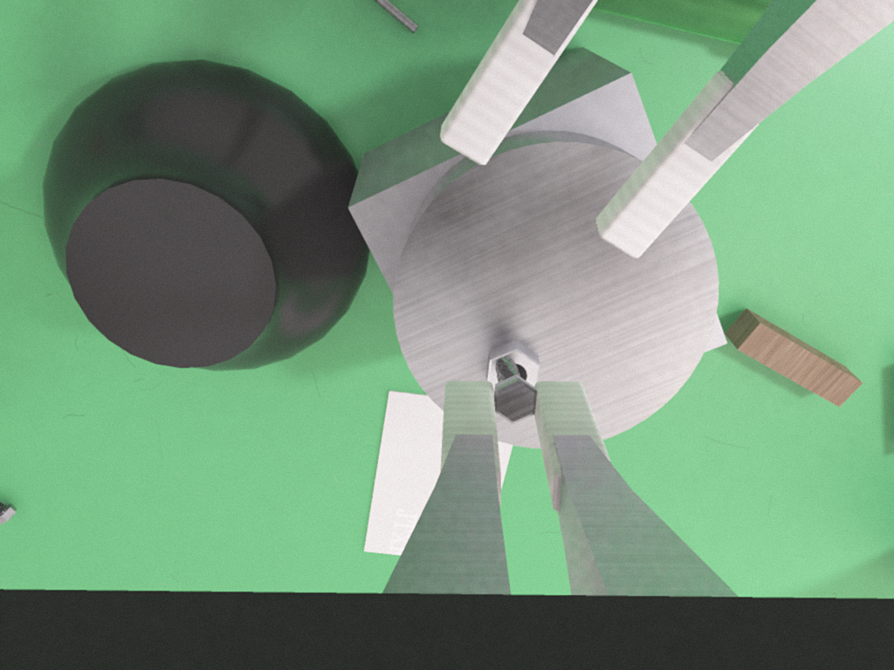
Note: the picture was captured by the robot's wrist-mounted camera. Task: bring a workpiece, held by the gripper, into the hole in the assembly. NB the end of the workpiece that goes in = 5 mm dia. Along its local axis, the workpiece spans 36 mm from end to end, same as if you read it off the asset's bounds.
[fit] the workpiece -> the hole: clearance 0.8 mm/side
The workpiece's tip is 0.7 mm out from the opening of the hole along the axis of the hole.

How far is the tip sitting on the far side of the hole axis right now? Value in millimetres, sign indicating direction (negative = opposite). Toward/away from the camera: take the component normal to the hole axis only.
-3.0
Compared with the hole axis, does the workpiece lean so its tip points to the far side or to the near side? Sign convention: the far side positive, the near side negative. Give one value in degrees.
13
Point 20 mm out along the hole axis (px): (519, 415)
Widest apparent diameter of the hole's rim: 27 px
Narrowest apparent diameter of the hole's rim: 25 px
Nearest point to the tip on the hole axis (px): (513, 377)
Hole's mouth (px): (513, 375)
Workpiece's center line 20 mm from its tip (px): (510, 384)
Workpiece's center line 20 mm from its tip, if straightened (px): (510, 405)
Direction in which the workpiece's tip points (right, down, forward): [0.03, -0.14, 0.99]
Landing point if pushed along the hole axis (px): (505, 365)
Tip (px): (505, 366)
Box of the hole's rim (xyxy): [499, 363, 527, 388]
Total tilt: 13°
